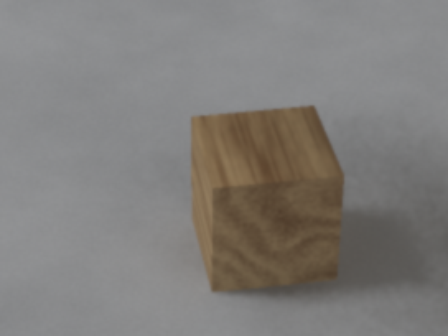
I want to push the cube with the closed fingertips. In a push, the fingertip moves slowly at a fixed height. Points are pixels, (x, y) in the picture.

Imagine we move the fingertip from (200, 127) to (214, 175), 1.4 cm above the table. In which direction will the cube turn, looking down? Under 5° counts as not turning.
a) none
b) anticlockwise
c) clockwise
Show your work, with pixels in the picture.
In the picture, it goes mostly down.
The center of mass is at (263, 197).
The push's line passes left of the center of mass.
Pushing down, left of the center of mass, turns it counterclockwise.
Answer: b
